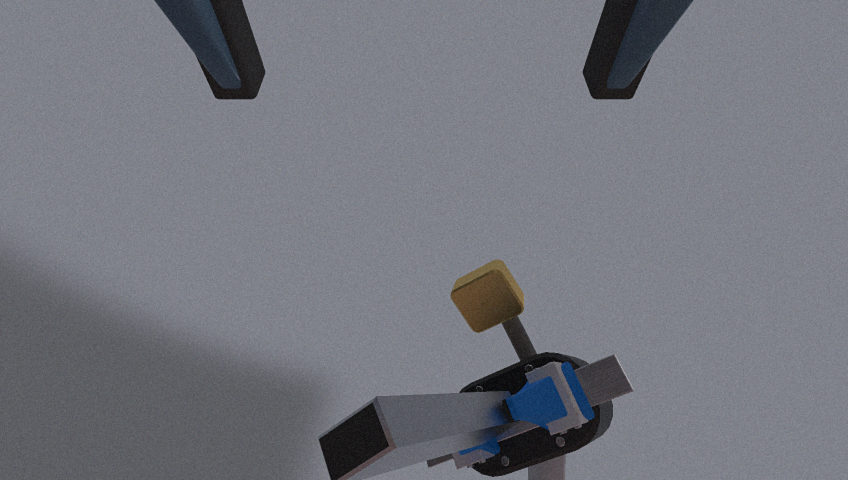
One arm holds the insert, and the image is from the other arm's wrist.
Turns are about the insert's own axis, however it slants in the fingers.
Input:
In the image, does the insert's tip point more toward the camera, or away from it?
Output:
Toward
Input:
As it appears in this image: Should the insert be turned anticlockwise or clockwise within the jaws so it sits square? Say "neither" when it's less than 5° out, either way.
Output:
Clockwise
